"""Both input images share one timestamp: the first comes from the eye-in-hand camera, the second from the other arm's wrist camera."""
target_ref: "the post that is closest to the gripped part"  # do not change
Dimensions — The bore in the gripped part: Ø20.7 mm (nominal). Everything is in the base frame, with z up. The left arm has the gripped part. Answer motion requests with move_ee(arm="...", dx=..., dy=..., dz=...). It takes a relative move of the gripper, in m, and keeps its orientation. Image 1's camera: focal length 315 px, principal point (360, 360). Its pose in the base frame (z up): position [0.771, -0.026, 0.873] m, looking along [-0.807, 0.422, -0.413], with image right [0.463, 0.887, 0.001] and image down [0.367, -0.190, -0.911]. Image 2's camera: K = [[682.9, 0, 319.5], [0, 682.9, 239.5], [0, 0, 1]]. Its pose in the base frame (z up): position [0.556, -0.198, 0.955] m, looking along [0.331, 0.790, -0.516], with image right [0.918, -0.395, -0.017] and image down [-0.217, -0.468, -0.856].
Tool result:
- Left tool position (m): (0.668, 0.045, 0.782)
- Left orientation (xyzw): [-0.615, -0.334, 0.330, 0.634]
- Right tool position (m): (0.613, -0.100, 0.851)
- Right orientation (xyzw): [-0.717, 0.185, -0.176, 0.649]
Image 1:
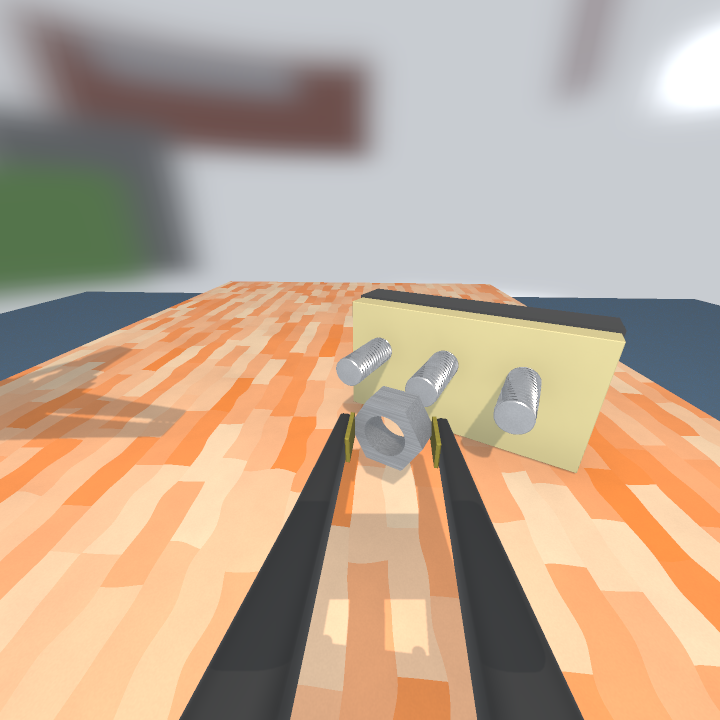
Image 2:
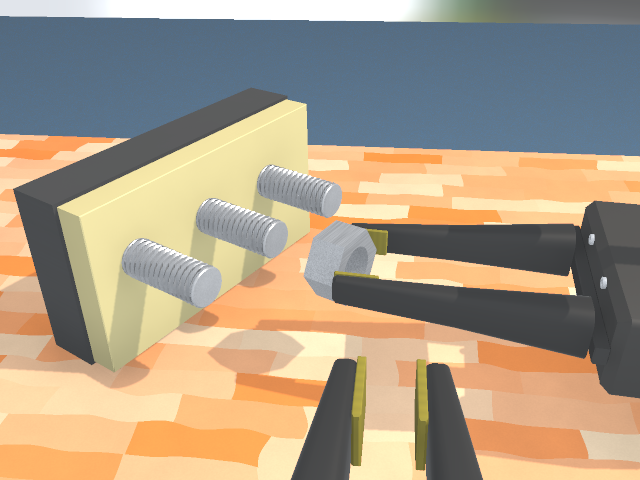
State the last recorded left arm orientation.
[-0.615, -0.334, 0.330, 0.634]
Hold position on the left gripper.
move_ee(arm="left", dx=0.000, dy=0.000, dz=0.000)
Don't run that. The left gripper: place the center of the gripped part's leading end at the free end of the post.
move_ee(arm="left", dx=-0.016, dy=0.025, dz=0.000)
